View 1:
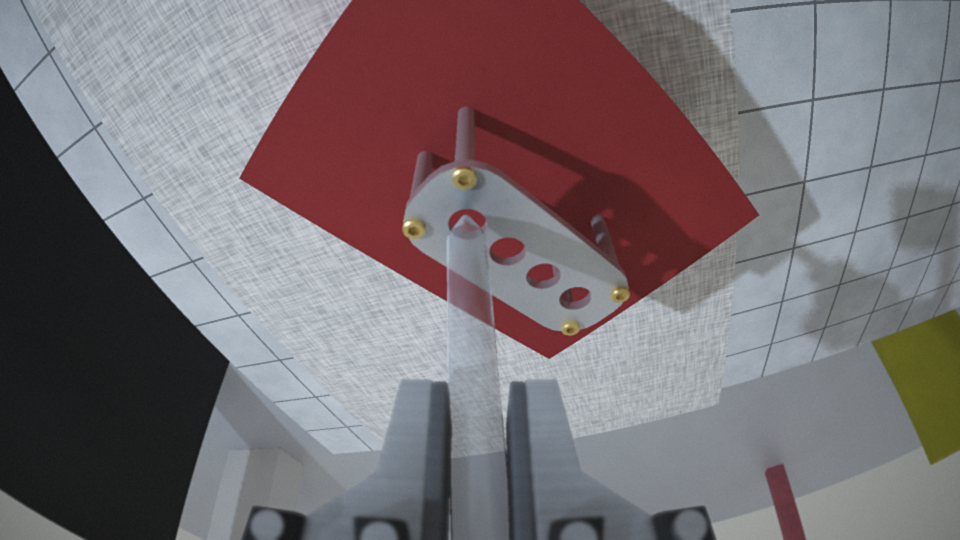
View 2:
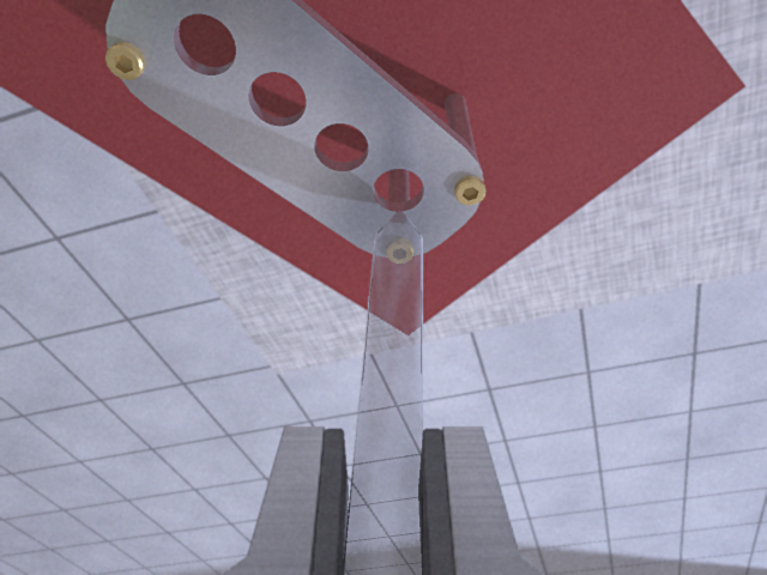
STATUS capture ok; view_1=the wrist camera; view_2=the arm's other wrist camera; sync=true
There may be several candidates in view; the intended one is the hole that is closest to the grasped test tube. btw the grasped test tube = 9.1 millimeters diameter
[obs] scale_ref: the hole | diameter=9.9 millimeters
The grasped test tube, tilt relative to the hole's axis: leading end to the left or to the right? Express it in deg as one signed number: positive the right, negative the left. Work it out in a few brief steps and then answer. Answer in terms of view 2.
Leading end at (399, 216)
50 mm back along its center line: (389, 440)
If it were straight, that would be at (404, 440)
The difference has a component of 15.1 px to the left
At about 7.5 px/mm, that's 15.1 / 7.5 = 2.0 mm
Its back end leans asin(2.0 / 50) = 2° that way, so its leading end points to the right
So: 2

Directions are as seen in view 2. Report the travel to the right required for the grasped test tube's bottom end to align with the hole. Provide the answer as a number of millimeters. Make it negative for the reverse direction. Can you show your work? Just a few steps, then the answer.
Leading end at (399, 216), hole at (398, 190)
Gap along the axis ≈ 2.7 mm
Pushed straight in, it lands at (399, 207)
Its miss has a component of 1.0 px to the right
Scale that way ≈ 5.12 px/mm
Offset = 1.0 / 5.12 = 0.2 mm
So: -0.2

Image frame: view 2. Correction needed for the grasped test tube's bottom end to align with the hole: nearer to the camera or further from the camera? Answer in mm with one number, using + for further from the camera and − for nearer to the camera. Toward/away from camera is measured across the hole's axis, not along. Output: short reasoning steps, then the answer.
View 2: leading end at (399, 216), hole at (398, 190)
View 1: leading end at (465, 218), hole at (467, 224)
Let g be the gap along the axis, d the offset away from view 2's camera, and s the offset to the right in view 2
s ≈ 0.2 mm
In view 2 it looks 4.8 mm out along the axis: 0.56 g + 0.83 d = 4.8
In view 1 it looks -1.4 mm out along the axis: 0.61 g - 0.79 d + 0.05 s = -1.4
Solving: g = 2.8 mm, d = 3.9 mm
So: -3.9

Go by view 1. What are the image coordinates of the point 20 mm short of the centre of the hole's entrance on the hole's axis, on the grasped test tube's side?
(466, 279)

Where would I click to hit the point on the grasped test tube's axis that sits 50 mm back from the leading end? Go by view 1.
(474, 395)

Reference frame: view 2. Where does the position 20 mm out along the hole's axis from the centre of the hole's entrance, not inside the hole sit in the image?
(399, 258)

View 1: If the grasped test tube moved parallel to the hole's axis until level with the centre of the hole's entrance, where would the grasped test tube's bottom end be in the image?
(465, 212)

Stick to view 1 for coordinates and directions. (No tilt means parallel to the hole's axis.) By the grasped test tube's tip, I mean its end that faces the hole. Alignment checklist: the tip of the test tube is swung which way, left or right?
left

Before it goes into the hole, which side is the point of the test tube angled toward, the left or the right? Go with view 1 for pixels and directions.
It's angled toward the left.
